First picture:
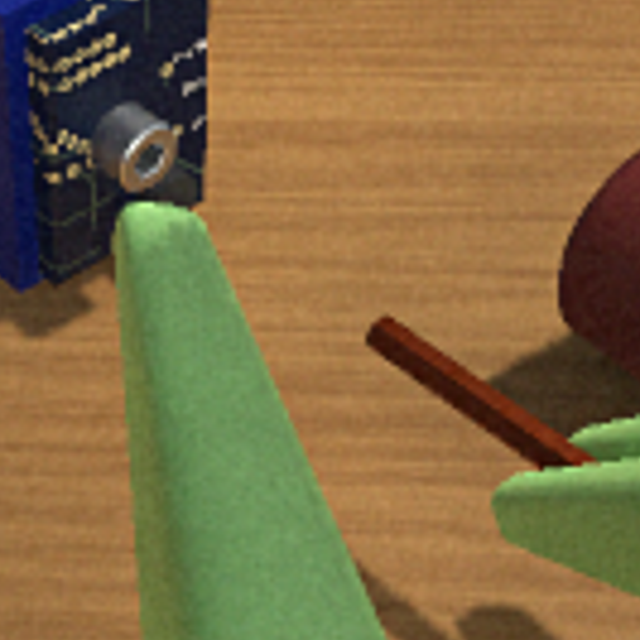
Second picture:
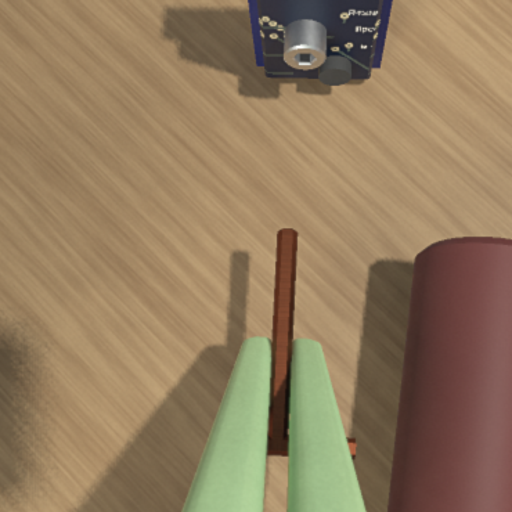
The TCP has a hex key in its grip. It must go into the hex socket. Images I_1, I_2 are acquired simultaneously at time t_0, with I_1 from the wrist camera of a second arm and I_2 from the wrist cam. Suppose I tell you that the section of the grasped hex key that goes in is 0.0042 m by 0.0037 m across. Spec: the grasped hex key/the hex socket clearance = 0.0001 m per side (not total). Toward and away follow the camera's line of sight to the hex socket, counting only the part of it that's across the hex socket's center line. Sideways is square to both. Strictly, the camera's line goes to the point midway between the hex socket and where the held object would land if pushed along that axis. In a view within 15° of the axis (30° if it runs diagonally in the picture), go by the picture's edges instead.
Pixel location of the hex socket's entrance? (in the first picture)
(150, 160)
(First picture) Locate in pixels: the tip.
(377, 330)
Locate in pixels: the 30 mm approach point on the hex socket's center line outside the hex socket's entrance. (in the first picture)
(336, 289)
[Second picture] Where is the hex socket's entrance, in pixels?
(304, 59)
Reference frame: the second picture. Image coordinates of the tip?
(287, 230)
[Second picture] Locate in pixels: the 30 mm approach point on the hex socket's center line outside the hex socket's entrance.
(298, 195)
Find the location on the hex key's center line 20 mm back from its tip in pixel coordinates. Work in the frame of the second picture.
(282, 327)
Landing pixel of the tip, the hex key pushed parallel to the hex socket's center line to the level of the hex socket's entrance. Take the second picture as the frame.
(295, 56)
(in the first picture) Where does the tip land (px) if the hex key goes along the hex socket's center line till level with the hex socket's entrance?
(138, 162)
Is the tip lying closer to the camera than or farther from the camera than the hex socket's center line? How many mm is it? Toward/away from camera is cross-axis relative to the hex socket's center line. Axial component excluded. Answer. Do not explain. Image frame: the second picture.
1 mm closer
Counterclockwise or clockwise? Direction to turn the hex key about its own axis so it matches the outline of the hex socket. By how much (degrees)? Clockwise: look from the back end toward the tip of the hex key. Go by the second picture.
Unclear from this view: probably between 1° clockwise and 28° counterclockwise. I'd look again from closer, or from another side.
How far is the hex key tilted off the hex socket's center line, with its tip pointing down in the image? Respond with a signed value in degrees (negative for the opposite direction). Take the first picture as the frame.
0
